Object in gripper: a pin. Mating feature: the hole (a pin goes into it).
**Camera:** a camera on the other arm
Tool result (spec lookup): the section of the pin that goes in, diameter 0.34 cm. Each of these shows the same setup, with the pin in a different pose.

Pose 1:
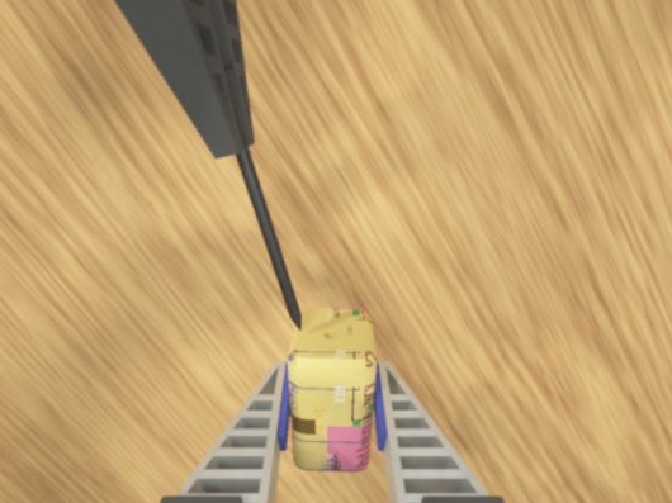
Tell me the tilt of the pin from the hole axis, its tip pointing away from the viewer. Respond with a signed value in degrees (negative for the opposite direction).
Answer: 3

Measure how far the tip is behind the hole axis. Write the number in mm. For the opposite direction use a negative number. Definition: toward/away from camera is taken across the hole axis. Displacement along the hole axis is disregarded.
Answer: -0.1

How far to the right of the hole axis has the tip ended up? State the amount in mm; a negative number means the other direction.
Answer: -8.5

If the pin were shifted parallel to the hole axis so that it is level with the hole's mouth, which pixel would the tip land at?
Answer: (300, 336)

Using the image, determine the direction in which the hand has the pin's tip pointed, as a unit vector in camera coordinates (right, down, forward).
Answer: [0.22, 0.85, 0.47]

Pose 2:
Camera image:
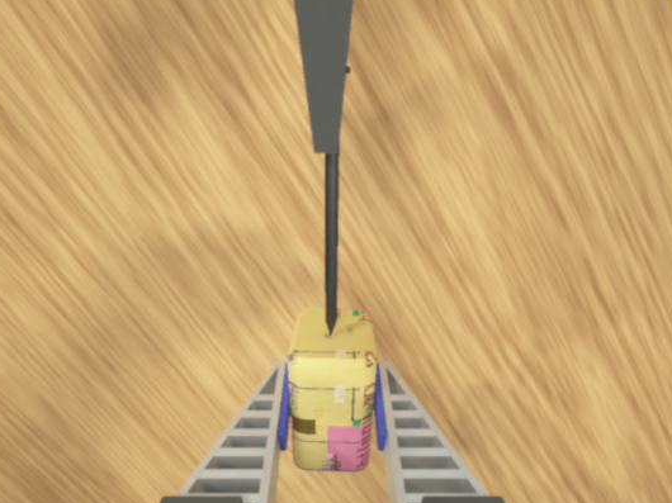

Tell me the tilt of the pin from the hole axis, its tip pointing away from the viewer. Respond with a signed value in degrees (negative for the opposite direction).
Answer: 0

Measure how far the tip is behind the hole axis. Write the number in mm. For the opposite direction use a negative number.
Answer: -0.1

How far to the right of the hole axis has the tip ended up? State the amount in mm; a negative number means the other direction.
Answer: 0.1

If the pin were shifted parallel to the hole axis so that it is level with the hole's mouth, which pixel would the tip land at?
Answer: (330, 335)

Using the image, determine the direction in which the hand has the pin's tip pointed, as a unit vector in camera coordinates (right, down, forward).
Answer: [-0.01, 0.90, 0.43]

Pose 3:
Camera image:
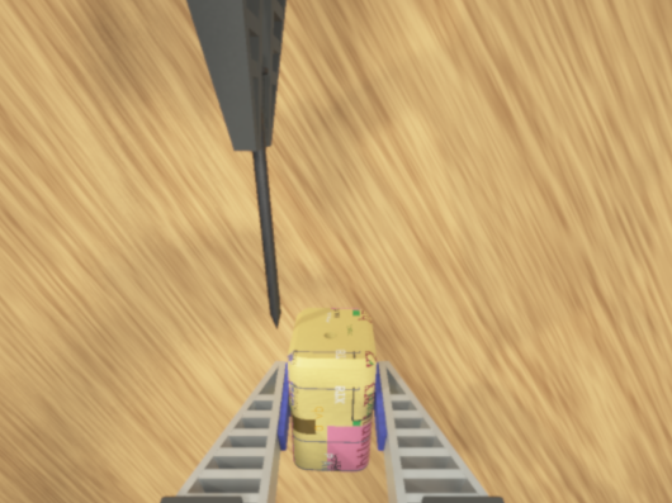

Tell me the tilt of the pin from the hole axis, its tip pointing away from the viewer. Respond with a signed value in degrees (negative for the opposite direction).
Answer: 0

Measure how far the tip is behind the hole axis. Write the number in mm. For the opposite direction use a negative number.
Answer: 4.6

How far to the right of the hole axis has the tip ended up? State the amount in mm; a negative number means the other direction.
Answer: -15.4

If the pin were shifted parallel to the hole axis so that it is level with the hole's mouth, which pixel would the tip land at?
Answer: (277, 329)

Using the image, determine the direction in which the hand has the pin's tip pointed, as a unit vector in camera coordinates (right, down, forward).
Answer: [0.02, 0.90, 0.43]

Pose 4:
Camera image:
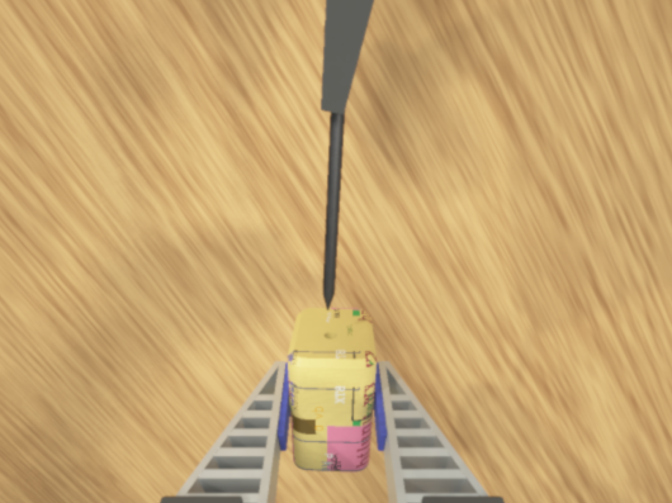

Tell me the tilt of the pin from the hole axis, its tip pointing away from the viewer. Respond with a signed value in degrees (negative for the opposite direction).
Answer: -3

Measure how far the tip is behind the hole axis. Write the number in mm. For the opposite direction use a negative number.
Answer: 0.6

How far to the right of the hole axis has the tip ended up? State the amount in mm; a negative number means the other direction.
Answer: -0.8

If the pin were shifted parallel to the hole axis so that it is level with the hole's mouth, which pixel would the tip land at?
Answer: (327, 334)

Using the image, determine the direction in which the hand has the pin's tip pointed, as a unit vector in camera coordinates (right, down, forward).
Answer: [-0.05, 0.92, 0.39]

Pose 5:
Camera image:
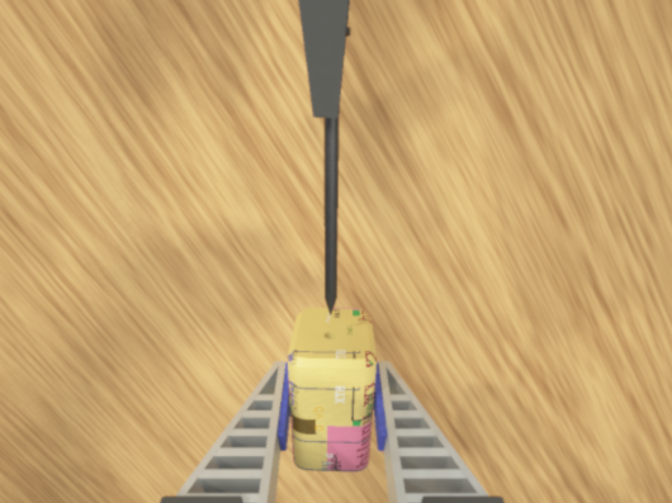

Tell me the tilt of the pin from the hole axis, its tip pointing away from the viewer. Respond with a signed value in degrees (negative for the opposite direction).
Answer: 0

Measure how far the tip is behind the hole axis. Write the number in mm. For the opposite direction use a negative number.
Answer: 0.0

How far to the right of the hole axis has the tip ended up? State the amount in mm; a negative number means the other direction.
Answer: 0.0

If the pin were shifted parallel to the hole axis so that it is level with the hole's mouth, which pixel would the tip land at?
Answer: (330, 335)

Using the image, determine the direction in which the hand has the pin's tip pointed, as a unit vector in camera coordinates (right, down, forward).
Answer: [-0.01, 0.90, 0.43]

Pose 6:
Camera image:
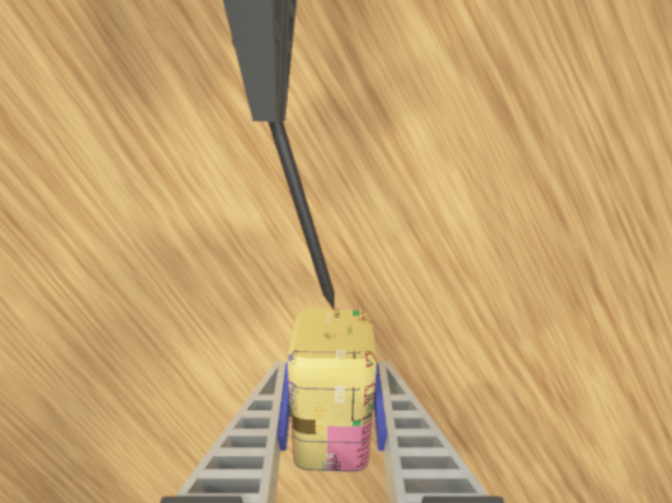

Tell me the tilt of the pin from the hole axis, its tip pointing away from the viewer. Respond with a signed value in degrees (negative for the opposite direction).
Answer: 0

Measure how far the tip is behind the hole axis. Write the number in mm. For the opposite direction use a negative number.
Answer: 0.6

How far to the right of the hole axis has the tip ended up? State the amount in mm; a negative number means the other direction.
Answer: 0.8

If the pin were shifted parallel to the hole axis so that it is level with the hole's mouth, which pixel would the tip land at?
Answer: (333, 334)

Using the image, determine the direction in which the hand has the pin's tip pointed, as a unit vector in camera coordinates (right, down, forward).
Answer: [0.27, 0.87, 0.41]

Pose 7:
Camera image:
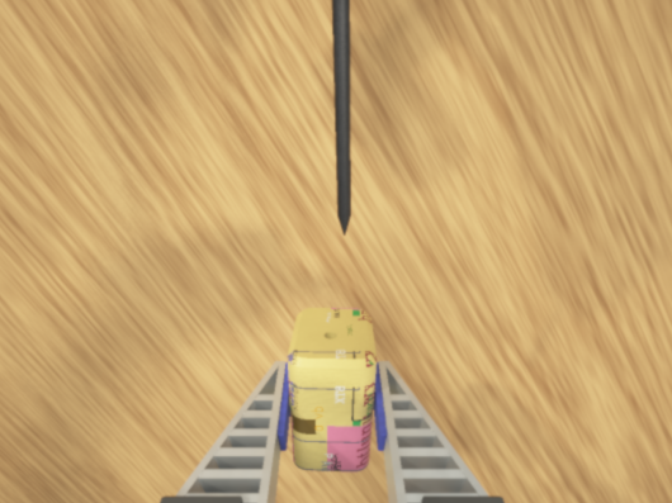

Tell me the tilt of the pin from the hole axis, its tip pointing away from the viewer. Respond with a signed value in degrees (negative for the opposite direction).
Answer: 8

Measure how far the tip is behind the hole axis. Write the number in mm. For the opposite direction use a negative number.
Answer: 0.6

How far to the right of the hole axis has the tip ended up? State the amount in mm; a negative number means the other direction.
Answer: 3.4

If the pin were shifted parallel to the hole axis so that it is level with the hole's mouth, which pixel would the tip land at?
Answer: (342, 334)

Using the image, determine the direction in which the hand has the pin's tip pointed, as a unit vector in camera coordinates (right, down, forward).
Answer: [0.03, 0.83, 0.55]

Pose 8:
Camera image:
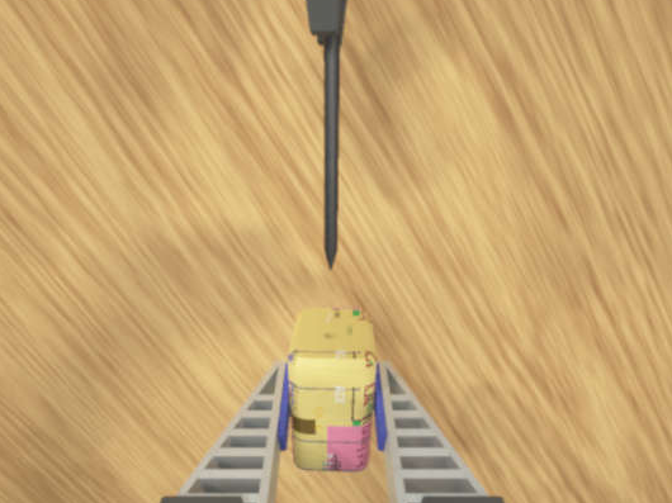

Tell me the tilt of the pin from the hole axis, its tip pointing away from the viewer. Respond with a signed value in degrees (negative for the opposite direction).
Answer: -4

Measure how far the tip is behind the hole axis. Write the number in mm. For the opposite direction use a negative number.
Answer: -3.6

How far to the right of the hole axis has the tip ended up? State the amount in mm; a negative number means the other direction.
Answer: 0.0

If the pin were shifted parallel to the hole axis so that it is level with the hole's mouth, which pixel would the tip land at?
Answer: (330, 342)

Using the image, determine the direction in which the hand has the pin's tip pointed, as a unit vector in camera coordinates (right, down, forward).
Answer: [-0.01, 0.93, 0.36]
